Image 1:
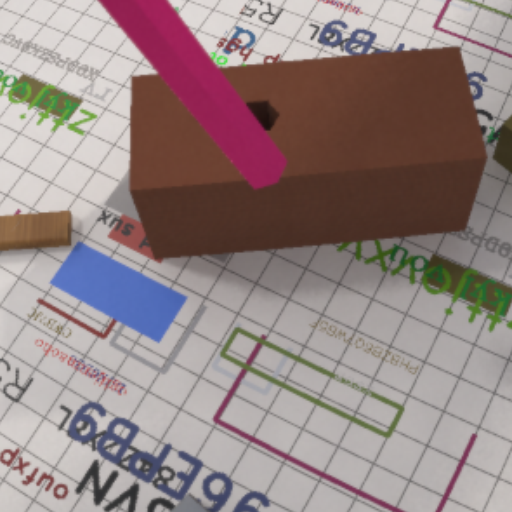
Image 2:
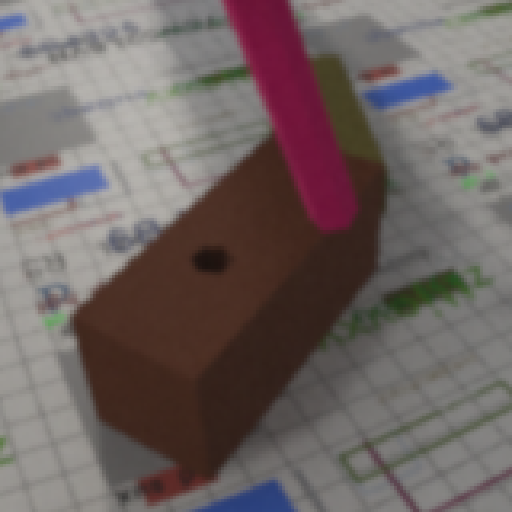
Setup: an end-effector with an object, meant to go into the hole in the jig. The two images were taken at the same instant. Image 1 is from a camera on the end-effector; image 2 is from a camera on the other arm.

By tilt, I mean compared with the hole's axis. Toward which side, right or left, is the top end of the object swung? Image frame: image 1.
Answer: left

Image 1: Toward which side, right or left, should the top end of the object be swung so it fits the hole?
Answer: right

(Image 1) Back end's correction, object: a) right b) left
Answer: a

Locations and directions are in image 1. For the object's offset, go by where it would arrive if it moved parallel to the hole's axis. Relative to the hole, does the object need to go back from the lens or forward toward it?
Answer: Back from the lens, 35 mm.

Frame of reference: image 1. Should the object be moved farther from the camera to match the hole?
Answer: Yes

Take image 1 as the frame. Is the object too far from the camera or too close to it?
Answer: Too close to the camera, by 35 mm.

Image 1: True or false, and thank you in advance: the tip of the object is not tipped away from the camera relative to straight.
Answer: True

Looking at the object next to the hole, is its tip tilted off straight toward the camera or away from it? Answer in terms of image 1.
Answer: Its tip is tilted off toward the camera.

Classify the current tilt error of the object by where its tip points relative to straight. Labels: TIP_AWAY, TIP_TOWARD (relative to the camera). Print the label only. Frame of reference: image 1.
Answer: TIP_TOWARD
